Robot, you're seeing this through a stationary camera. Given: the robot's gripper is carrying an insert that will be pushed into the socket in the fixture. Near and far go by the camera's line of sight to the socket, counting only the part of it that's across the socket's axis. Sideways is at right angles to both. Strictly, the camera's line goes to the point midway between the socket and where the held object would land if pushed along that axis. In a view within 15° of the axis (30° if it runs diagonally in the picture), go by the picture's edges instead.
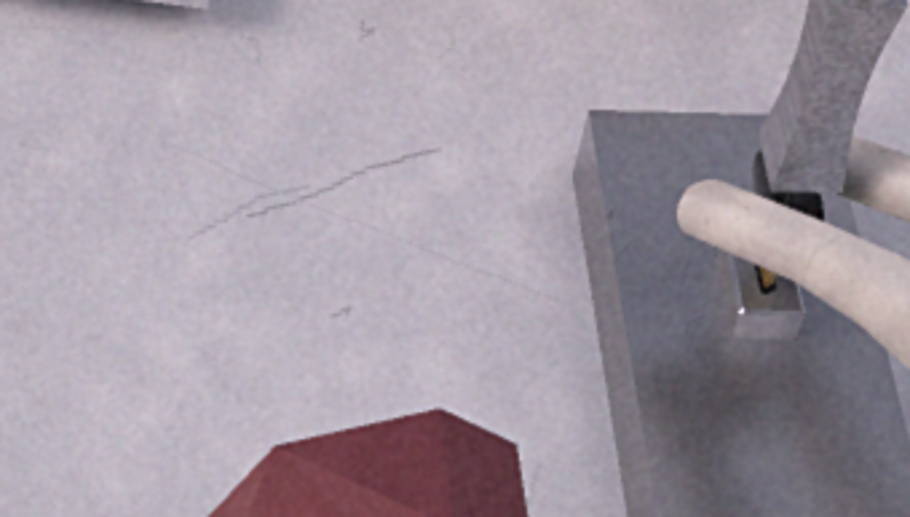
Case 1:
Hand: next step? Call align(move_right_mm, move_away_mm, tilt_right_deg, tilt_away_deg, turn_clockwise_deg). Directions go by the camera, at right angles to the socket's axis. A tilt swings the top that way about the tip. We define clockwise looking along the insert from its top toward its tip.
align(0.1, -0.2, 0, 0, 0)
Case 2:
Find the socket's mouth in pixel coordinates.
(764, 271)
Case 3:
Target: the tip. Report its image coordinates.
(765, 268)
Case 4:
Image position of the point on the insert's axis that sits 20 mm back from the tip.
(809, 135)
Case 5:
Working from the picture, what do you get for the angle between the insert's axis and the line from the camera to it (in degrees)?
42 degrees
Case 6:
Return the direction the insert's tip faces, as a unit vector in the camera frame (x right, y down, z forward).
[0.03, 0.69, 0.72]
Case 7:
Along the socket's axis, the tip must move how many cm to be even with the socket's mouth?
0.01 cm
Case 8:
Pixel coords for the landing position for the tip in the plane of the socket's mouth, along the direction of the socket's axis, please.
(764, 269)
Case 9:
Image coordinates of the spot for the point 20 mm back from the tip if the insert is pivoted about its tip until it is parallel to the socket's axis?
(809, 135)
